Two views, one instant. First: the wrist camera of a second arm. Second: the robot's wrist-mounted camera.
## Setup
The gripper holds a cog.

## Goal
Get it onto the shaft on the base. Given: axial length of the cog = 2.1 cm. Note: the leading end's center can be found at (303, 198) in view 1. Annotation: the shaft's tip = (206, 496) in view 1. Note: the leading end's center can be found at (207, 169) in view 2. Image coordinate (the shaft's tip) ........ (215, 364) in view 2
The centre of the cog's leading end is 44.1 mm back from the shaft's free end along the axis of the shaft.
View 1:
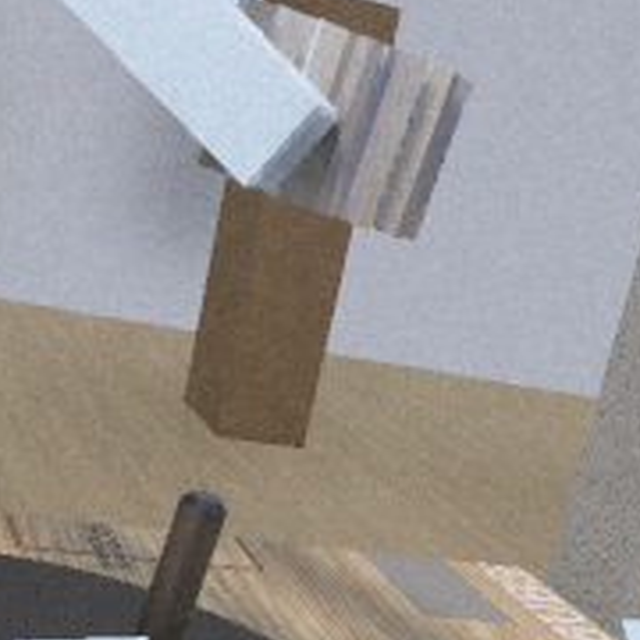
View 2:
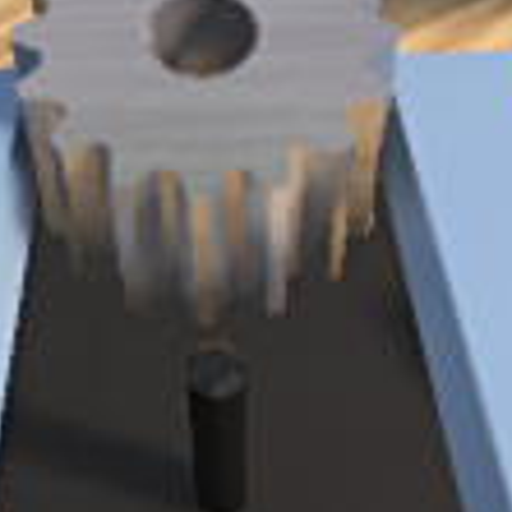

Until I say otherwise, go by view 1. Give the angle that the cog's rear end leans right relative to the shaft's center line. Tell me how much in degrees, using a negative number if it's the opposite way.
0
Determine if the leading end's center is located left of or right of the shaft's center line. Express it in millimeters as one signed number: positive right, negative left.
-0.7
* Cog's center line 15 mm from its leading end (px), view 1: (341, 86)
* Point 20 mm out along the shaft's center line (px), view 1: (250, 367)
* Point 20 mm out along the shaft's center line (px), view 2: (212, 284)
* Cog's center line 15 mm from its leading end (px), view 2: (203, 75)
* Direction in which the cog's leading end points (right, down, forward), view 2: [0.07, 0.65, 0.76]
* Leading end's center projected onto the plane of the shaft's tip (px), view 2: (215, 369)
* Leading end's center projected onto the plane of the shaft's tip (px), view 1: (202, 494)
